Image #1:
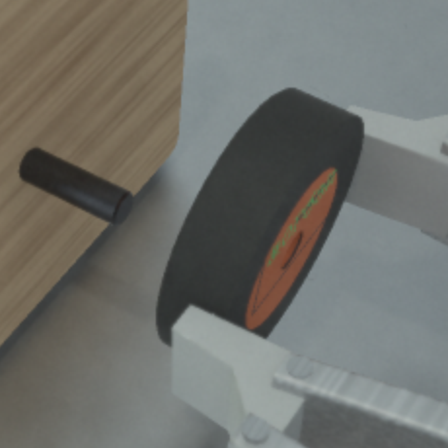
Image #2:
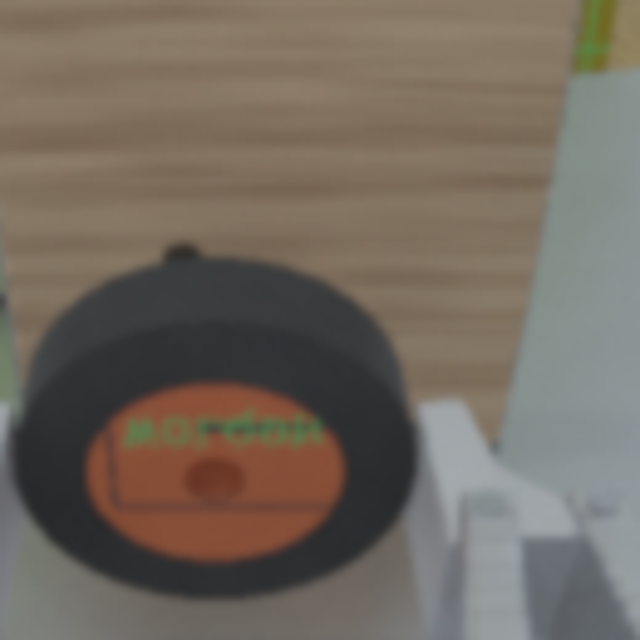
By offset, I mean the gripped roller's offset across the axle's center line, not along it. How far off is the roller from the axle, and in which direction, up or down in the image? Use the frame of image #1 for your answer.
7.4 mm up
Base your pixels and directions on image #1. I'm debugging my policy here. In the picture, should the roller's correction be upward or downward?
Downward
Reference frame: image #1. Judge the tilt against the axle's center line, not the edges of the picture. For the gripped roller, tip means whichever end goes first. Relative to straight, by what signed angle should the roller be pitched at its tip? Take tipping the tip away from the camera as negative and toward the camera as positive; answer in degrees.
-2°
